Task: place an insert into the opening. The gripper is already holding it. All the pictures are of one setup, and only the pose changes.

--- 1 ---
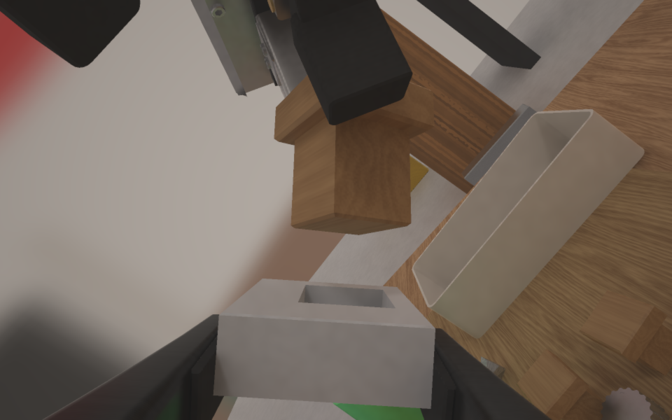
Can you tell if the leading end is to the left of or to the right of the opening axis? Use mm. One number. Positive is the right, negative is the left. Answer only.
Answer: -0.3
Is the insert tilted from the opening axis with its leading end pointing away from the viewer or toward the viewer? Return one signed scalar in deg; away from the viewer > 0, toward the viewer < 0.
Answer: -10.1
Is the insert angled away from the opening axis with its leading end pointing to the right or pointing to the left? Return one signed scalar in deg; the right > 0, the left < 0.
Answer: 2.8
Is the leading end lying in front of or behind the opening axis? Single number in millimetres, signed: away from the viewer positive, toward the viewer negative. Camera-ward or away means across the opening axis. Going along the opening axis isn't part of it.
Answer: -3.6
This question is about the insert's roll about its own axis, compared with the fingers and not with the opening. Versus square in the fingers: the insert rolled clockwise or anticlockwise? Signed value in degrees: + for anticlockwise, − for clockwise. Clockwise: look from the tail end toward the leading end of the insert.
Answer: 30.5
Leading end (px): x=348, y=227
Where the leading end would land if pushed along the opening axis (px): x=344, y=298
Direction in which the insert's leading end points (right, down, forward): [-0.02, 0.98, -0.20]
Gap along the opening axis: 18.2 mm

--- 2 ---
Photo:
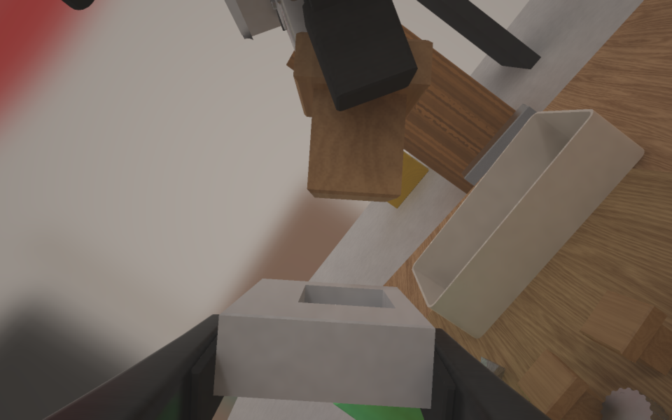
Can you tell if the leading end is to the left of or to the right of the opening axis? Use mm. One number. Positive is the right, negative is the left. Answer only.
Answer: 0.0
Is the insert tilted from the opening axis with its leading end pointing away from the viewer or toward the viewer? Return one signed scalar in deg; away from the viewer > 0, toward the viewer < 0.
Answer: 0.0
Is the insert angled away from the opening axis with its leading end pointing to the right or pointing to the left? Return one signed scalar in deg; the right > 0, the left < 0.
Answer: 0.0
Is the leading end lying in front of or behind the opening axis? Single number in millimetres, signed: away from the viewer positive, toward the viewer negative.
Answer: 0.0
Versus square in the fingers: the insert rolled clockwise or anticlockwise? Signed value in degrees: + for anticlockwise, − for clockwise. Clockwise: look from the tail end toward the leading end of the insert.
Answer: 0.0
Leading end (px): x=351, y=197
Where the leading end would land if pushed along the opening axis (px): x=345, y=295
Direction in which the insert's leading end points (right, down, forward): [-0.06, 1.00, -0.02]
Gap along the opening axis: 26.0 mm

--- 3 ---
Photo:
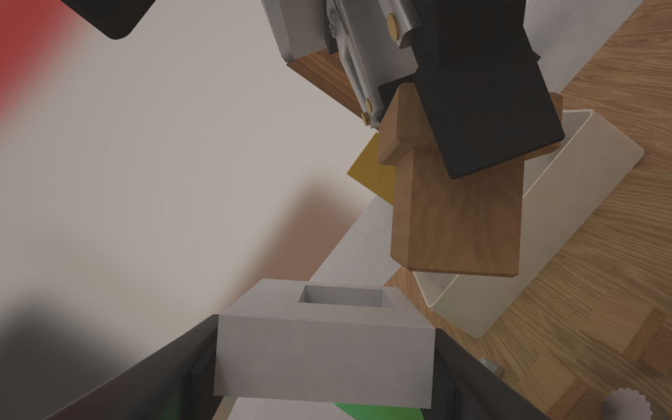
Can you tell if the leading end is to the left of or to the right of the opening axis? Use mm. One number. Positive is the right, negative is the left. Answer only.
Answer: 24.0
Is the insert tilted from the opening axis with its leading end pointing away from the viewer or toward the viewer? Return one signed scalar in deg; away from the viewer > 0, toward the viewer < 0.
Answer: 0.0
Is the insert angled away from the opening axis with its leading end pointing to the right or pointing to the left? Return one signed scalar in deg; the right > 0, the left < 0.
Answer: 0.0
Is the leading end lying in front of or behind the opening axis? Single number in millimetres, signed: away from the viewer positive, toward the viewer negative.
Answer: -9.9
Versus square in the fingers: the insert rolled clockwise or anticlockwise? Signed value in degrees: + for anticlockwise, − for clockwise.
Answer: 0.0
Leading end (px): x=445, y=267
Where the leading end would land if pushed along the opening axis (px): x=443, y=313
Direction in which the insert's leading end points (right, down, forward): [-0.06, 1.00, -0.02]
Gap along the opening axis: 10.6 mm

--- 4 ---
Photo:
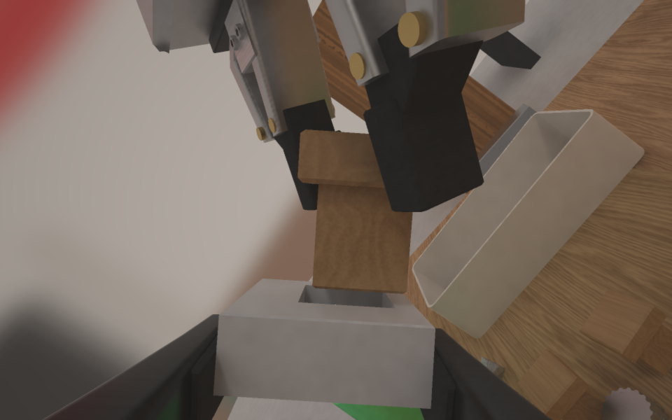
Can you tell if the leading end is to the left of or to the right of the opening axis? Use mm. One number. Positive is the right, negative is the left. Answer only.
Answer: 2.7
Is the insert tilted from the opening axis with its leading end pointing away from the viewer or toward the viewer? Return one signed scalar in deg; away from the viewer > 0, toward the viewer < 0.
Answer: 4.9
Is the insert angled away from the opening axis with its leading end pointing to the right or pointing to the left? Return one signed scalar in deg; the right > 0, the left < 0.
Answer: -0.4
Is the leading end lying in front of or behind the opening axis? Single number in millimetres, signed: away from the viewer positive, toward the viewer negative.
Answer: 0.4
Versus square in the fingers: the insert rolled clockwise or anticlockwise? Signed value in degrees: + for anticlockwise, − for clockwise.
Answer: -25.9
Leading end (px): x=356, y=280
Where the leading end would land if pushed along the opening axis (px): x=355, y=295
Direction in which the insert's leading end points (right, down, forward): [-0.07, 1.00, 0.06]
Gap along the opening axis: 4.2 mm

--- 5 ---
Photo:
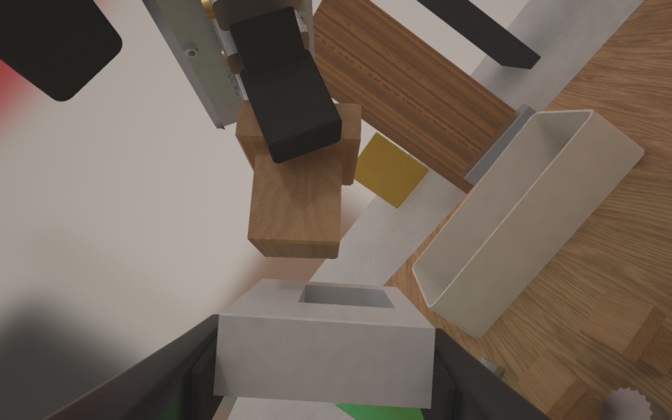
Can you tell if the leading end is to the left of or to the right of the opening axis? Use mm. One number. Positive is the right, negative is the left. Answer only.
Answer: -13.6
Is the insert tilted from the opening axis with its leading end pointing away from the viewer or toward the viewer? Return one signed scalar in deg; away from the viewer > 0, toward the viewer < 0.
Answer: -15.4
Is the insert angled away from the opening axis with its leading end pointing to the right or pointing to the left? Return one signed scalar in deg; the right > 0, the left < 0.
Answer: 1.5
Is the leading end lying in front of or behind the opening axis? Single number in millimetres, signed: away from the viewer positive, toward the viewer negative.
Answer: 1.4
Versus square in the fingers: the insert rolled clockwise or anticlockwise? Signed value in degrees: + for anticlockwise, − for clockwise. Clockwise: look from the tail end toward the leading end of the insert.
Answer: 0.0
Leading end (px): x=297, y=251
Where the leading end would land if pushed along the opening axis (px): x=294, y=291
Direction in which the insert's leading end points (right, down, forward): [-0.03, 0.96, -0.29]
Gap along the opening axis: 10.7 mm

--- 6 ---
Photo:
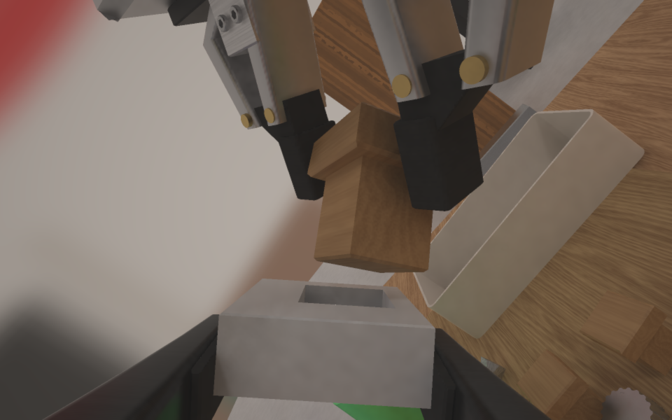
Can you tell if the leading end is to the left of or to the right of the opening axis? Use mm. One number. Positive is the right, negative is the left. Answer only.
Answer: 5.3
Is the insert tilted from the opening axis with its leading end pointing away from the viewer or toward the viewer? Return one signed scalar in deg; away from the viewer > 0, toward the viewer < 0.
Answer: -12.7
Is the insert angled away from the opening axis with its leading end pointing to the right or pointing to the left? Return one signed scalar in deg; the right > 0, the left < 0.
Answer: -3.6
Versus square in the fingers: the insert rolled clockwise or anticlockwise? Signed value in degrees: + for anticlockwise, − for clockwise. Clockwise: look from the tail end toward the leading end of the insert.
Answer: -19.0
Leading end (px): x=367, y=266
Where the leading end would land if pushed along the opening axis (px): x=365, y=296
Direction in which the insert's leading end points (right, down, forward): [-0.14, 0.96, -0.24]
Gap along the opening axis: 8.1 mm
